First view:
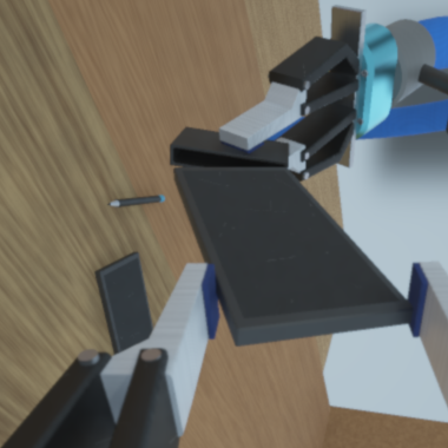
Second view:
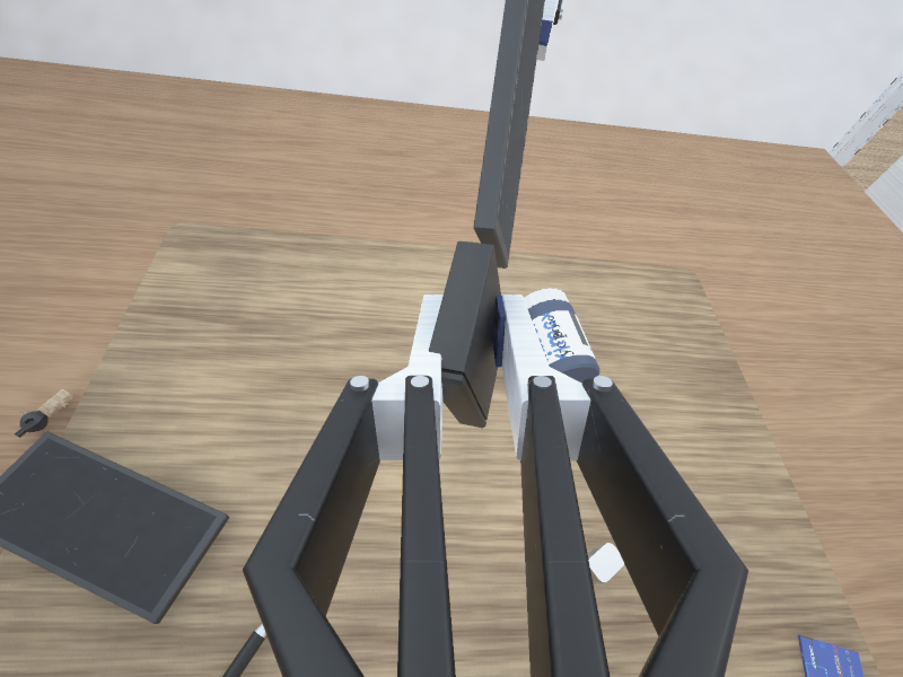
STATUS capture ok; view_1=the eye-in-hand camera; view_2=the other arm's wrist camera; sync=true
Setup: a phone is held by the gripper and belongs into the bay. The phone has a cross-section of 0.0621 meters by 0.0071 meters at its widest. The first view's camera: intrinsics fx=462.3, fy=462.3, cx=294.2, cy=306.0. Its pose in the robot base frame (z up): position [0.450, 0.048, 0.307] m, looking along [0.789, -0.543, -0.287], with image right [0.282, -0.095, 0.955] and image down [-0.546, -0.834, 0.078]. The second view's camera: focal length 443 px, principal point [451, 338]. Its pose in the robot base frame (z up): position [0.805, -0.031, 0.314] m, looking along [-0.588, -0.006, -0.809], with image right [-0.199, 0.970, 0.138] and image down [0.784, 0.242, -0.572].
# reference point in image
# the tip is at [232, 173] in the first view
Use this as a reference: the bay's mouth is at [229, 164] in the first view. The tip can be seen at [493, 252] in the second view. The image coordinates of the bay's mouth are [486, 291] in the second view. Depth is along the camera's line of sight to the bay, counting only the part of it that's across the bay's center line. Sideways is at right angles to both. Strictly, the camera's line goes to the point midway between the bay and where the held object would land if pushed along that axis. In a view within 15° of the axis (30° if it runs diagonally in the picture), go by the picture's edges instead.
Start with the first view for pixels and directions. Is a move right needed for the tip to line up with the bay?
no
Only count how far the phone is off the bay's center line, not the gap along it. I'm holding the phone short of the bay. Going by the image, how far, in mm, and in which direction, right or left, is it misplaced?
3.4 mm, right
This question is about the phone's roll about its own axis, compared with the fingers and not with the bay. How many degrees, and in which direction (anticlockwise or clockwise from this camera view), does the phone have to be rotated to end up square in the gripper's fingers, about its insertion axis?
8°, anticlockwise
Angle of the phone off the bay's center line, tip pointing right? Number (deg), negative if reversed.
-19
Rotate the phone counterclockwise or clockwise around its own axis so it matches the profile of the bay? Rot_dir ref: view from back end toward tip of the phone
clockwise
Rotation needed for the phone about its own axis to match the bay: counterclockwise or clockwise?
clockwise
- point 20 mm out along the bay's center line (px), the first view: [225, 174]
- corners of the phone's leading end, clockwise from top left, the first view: [174, 168], [286, 168], [285, 178], [174, 178]
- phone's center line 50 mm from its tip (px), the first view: [257, 212]
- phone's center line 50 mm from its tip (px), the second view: [511, 124]
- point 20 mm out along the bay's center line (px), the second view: [496, 247]
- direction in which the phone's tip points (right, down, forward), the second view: [-0.14, 0.99, -0.01]
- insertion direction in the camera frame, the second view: [-0.23, 0.92, -0.33]
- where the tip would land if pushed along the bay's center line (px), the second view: [484, 287]
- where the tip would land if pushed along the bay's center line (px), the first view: [235, 165]
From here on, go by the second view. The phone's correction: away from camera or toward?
Away from the camera.
